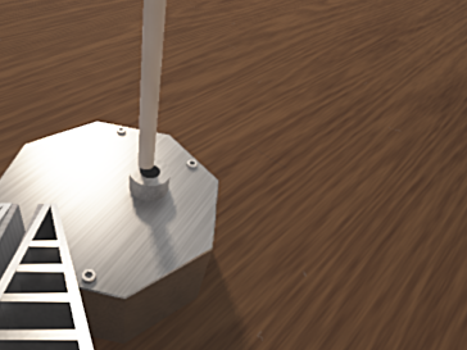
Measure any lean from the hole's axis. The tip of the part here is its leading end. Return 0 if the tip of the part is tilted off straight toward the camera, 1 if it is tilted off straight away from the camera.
0

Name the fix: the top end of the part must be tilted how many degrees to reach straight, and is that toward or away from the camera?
2 degrees toward the camera

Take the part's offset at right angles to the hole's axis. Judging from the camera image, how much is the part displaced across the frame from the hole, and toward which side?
1.8 mm toward the left

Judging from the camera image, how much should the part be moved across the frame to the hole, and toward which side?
1.8 mm toward the right

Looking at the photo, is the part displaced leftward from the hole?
Yes

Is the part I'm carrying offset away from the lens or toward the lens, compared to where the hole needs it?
It's offset away from the lens.
